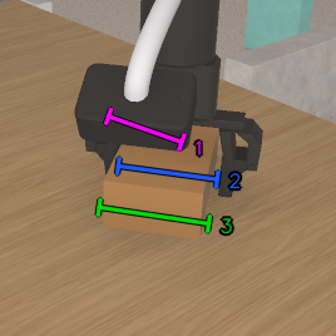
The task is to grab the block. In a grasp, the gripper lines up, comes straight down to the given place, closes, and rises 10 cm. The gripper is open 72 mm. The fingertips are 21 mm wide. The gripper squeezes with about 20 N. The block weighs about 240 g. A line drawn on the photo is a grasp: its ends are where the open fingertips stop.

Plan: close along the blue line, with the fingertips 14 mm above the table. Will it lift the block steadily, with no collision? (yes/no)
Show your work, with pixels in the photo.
Open fingertips: (118, 166) and (217, 179)
Way in: clear.
The fingers overlap it by 21 mm from their tips.
Width at the pads: 64 mm
Once gripped, the pads press on it head-on.
Weight: about 240 g
Center of mass: (166, 167), 1 mm horizontally from the middle of where it's gripped
The pads can hold that.
Answer: yes
